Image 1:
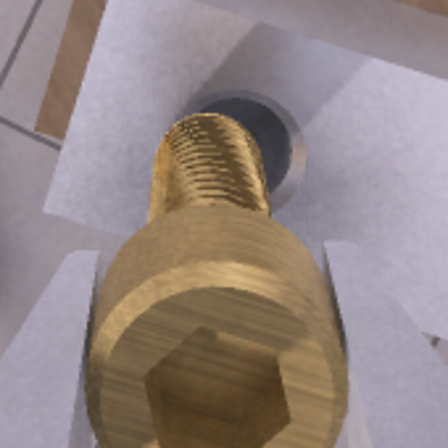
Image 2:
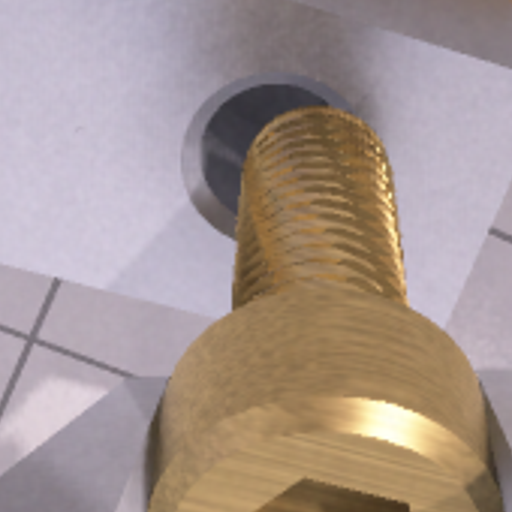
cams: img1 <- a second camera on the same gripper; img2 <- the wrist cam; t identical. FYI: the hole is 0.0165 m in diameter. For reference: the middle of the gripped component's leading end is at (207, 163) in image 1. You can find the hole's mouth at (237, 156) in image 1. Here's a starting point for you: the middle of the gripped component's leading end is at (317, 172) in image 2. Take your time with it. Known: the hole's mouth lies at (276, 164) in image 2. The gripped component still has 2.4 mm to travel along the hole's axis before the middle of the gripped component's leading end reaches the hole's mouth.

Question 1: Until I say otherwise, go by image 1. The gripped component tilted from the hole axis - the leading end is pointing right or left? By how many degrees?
left, 2.0°
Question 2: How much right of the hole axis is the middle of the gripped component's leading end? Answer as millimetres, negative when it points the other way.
-4.3
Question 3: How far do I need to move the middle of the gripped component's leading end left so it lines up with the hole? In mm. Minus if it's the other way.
-4.3
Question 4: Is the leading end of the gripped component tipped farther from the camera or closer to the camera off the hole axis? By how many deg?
farther, 1.5°
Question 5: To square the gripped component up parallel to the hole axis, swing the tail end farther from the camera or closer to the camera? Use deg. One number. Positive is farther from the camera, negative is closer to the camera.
+1.5
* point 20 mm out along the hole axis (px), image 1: (237, 217)
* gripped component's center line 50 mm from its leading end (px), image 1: (215, 351)
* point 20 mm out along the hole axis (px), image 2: (280, 253)
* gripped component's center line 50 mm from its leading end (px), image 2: (324, 479)
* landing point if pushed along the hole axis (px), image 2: (315, 163)
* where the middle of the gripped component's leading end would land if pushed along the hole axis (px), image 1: (208, 156)
